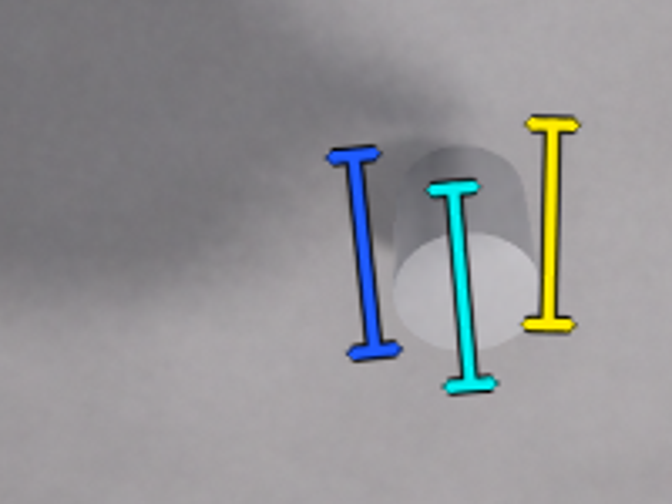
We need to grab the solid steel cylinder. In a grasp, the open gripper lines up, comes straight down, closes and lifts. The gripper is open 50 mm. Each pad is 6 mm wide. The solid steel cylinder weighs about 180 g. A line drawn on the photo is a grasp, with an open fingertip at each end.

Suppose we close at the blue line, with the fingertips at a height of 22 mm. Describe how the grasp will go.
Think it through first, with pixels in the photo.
Open fingertips: (353, 155) and (374, 351)
Way in: clear.
Between the pads: nothing. They close 3 mm to the side of it.
Answer: The fingers miss it, and close on air.
